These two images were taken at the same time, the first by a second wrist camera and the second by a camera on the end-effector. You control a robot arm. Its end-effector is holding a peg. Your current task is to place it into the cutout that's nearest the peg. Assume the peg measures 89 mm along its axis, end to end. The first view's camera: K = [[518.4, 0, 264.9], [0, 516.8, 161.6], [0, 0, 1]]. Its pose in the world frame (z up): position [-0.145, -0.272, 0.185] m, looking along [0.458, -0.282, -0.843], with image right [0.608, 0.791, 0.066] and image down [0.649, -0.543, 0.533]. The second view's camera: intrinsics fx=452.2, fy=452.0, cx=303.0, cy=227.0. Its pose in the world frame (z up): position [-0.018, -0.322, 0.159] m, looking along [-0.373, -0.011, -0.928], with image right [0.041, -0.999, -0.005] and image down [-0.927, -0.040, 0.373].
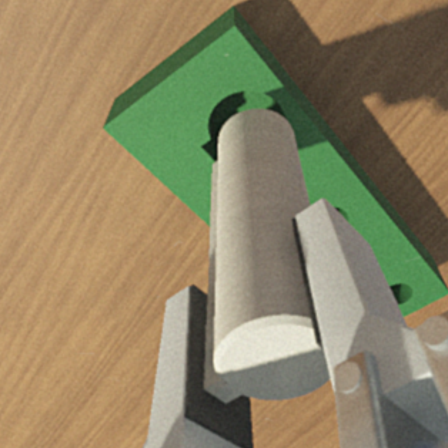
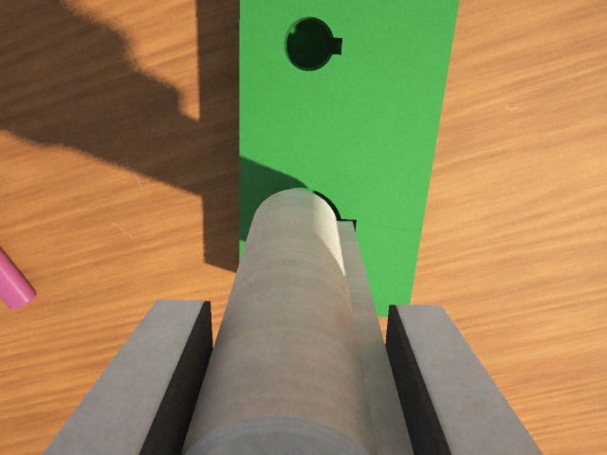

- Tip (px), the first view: (256, 141)
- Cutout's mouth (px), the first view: (247, 127)
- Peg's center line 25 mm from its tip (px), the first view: (260, 182)
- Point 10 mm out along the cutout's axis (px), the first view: (248, 141)
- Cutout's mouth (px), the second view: (299, 229)
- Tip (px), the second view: (294, 229)
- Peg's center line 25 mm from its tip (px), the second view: (292, 266)
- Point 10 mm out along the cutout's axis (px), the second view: (298, 241)
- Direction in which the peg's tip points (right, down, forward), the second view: [0.01, -0.37, 0.93]
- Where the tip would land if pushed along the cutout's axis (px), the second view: (295, 220)
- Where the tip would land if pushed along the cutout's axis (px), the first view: (255, 130)

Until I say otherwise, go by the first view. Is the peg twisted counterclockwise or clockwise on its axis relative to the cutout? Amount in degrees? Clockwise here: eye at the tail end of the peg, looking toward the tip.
1.8 degrees counterclockwise

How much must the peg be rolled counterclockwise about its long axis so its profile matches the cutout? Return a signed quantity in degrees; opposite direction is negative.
-1.8

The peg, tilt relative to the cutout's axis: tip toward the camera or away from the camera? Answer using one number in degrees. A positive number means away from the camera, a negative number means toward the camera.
0.0

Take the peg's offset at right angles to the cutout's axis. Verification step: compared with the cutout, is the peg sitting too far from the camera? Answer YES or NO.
YES

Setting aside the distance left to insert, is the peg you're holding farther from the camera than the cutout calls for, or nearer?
Farther

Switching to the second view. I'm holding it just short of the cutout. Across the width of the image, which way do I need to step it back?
To the right.
